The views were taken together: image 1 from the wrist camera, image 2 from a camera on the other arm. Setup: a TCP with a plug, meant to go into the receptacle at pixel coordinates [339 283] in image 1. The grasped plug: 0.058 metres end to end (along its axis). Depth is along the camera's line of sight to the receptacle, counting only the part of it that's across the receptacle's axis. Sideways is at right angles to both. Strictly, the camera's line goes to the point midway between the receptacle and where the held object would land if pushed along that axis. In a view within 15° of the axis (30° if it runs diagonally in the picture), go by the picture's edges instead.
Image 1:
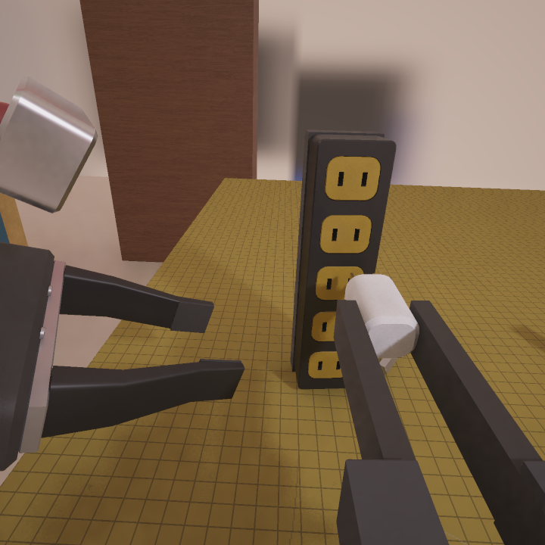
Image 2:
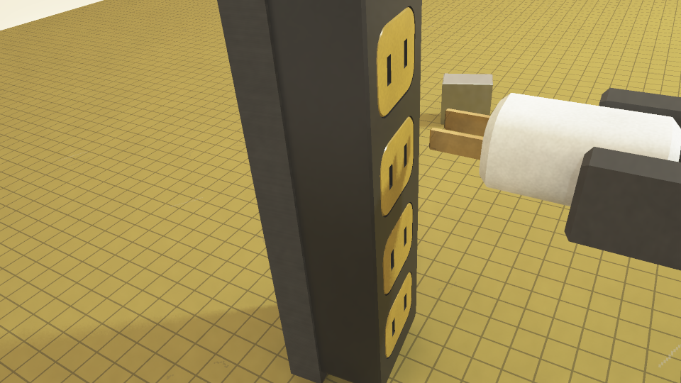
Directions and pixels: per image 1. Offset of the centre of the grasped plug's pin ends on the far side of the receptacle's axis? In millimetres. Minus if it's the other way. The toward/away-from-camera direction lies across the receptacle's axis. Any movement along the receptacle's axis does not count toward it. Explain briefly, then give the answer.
Image 1: leading end at [361, 277], receptacle at [339, 283]
Image 2: leading end at [437, 128], receptacle at [398, 165]
Let g be the gap along the axis, d the offset away from image 1's camera, and s the offset to the right in image 1
s ≈ 13.1 mm
In image 1 it looks 2.2 mm out along the axis: 0.52 g + 0.85 d - 0.05 s = 2.2
In image 2 it looks 9.3 mm out along the axis: 0.96 g + 0.26 d + 0.12 s = 9.3
Solving: g = 8.6 mm, d = -1.9 mm
Final answer: -1.9

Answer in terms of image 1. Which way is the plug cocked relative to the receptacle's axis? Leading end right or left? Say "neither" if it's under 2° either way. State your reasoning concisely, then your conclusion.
Leading end at [361, 277]
50 mm back along its center line: [385, 329]
If it were straight, that would be at [393, 327]
The difference has a component of 8.0 px left
At about 2.25 px/mm, that's 8.0 / 2.25 = 3.6 mm
Its rear end leans asin(3.6 / 50) = 4° that way, so its leading end points right
Final answer: Right

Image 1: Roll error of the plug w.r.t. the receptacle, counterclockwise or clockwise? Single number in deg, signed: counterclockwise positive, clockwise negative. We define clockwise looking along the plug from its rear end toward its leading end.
1

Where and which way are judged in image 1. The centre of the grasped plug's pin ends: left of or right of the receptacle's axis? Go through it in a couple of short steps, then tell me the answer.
Leading end at [361, 277], receptacle at [339, 283]
Gap along the axis ≈ 8.6 mm
Pushed straight in, it lands at [357, 271]
Its miss has a component of 22.2 px right
Scale that way ≈ 1.69 px/mm
Offset = 22.2 / 1.69 = 13.1 mm
Final answer: Right
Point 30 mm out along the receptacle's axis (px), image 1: [352, 310]
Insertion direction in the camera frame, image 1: [-0.07, -0.44, 0.89]
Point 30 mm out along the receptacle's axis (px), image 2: [504, 183]
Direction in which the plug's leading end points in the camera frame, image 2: [-0.88, -0.24, 0.42]
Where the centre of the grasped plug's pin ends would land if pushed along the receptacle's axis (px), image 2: [409, 124]
